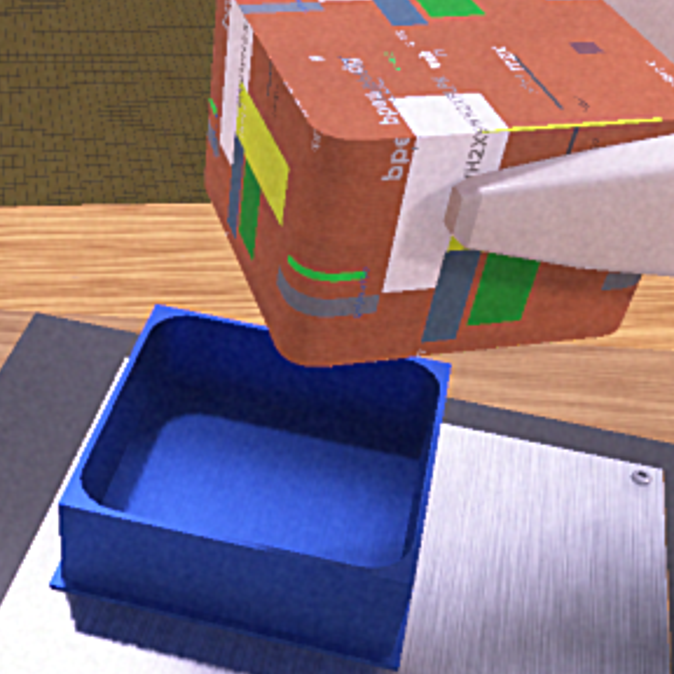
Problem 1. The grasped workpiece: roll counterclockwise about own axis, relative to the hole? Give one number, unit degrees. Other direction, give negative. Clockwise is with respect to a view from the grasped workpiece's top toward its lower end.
27.8

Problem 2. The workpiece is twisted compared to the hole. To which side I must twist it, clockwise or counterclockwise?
Clockwise

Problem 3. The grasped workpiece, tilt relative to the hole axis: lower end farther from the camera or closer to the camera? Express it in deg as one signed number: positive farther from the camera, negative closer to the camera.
0.6

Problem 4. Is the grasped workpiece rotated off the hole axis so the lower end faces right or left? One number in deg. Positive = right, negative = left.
0.1

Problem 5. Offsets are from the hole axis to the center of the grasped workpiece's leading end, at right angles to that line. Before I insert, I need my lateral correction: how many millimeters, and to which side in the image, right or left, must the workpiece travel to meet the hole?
17.1 mm, left

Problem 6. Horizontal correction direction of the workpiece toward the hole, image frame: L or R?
L
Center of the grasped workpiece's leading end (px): (400, 247)
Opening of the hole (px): (269, 427)
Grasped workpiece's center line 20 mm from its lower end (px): (428, 128)
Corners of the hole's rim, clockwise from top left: (160, 308), (444, 366), (407, 577), (66, 499)
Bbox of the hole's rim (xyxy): [66, 308, 444, 577]

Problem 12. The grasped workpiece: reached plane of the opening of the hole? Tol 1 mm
No
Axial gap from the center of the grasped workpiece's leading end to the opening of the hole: 43.3 mm
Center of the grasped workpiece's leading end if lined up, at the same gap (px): (299, 227)
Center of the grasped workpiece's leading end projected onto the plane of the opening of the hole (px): (354, 447)
